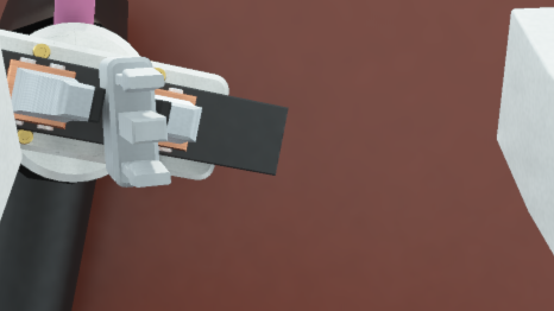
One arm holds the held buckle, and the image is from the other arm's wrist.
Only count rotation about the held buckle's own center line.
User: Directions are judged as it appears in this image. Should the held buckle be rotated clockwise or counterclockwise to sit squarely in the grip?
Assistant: clockwise
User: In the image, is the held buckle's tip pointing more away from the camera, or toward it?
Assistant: toward
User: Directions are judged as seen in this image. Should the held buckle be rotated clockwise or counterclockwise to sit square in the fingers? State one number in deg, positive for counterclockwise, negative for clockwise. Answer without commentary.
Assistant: -15.5
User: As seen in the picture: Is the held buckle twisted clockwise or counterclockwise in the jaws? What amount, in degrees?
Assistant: 15.5° counterclockwise
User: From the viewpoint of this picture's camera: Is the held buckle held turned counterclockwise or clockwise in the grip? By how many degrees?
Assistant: 15.5° counterclockwise
